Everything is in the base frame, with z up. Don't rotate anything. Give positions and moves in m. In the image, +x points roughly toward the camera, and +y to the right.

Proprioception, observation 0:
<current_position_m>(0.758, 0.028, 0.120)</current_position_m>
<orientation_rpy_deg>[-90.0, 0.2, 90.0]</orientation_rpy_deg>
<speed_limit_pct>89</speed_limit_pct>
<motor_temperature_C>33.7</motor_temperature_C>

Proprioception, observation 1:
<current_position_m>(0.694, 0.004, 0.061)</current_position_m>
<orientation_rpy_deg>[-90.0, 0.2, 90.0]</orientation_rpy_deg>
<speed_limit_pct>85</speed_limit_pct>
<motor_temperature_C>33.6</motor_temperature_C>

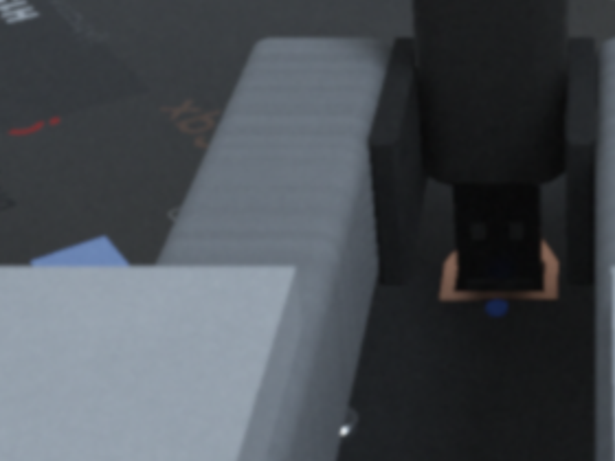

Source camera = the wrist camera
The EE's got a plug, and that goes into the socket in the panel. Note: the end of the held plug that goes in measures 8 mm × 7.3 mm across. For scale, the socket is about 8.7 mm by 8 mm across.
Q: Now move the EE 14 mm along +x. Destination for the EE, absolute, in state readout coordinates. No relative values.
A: (0.708, 0.004, 0.061)
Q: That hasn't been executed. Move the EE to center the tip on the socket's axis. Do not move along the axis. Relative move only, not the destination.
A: (0.000, 0.000, 0.000)
